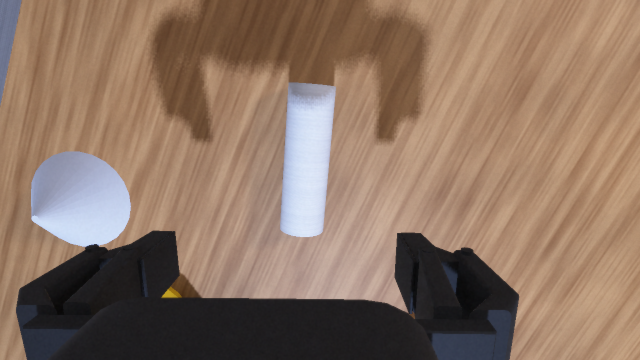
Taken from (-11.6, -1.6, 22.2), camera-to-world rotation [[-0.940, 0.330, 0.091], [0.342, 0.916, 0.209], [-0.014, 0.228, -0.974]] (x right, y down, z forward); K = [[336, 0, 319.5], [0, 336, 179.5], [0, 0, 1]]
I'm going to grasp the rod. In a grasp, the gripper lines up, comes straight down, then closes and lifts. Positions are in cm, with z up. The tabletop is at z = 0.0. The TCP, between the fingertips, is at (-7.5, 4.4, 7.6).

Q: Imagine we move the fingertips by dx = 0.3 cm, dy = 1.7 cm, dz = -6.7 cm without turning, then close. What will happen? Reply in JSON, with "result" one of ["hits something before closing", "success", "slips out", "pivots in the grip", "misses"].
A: {"result": "success"}

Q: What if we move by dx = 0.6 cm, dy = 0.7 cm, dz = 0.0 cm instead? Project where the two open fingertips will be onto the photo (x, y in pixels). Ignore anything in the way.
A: (172, 270) and (387, 272)

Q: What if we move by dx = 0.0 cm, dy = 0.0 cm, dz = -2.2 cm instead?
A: (194, 235) and (386, 237)

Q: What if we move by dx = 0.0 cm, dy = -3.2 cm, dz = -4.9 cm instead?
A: (189, 170) and (362, 170)

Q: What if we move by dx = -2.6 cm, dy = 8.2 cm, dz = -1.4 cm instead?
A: (293, 356) and (478, 358)
